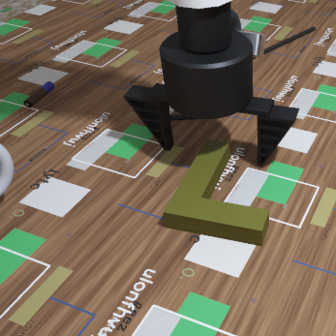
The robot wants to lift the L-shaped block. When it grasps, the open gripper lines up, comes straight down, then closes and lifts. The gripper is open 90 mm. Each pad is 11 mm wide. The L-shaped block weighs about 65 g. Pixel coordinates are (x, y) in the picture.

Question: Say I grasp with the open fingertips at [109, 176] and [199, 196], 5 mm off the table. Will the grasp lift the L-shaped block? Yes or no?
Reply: No
